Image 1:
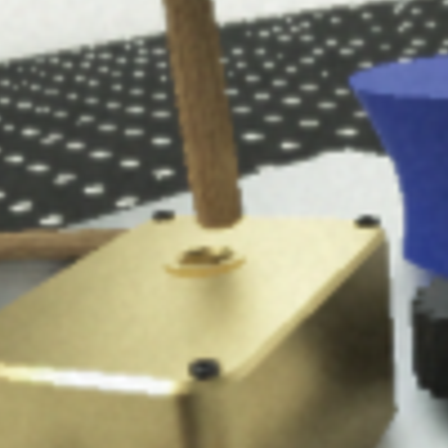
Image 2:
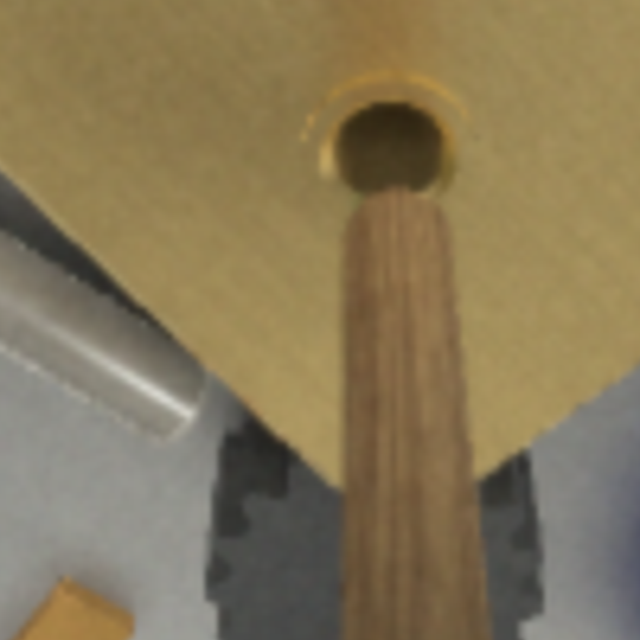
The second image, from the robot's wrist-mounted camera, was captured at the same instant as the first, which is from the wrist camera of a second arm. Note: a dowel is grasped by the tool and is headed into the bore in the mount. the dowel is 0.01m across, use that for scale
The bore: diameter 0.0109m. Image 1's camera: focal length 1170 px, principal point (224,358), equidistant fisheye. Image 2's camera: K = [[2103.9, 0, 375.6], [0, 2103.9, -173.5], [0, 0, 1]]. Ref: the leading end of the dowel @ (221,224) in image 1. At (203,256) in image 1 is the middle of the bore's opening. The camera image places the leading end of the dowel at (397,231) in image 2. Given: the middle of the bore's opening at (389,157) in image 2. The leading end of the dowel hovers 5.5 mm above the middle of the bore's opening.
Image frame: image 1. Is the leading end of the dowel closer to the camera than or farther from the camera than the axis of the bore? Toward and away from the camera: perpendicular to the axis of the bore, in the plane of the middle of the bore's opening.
farther
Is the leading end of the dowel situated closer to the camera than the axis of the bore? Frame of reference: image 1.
no
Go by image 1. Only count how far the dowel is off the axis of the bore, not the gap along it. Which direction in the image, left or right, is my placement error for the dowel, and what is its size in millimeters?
Right, 4.1 mm
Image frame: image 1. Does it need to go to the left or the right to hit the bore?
left
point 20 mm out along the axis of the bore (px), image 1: (193,160)
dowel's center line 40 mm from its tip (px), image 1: (192,31)
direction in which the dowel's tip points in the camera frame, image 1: [0.14, 0.91, 0.39]
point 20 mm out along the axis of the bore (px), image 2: (395,272)
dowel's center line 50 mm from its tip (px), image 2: (414,576)
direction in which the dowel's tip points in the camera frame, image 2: [-0.01, -0.31, 0.95]
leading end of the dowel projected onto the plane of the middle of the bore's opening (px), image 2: (395,201)
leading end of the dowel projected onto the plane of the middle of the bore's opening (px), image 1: (223,250)
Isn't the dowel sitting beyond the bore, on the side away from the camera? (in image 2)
Yes
